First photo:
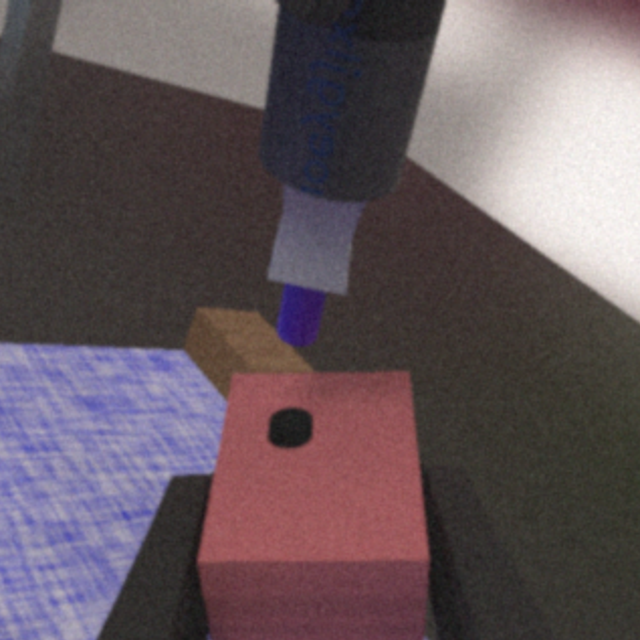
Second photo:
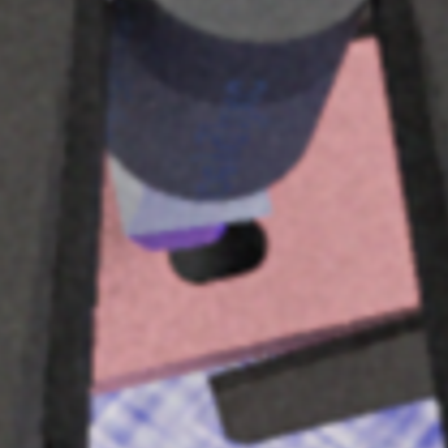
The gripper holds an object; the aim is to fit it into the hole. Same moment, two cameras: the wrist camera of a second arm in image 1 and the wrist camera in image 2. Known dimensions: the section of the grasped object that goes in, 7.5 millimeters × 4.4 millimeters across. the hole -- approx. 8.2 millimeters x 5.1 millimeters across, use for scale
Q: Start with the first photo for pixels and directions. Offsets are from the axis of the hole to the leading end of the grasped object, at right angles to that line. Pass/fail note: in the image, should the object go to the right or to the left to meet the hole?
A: To the left

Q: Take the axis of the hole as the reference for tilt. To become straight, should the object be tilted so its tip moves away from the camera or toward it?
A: It should be tilted so its tip moves toward the camera.

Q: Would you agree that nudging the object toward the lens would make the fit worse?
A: No

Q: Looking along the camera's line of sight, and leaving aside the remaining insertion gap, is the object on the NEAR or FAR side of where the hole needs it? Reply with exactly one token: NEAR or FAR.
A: FAR

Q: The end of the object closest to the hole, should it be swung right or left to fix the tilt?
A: It should be swung right.

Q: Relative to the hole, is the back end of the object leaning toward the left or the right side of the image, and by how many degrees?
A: Toward the right side, 12 degrees

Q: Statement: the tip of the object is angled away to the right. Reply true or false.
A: false
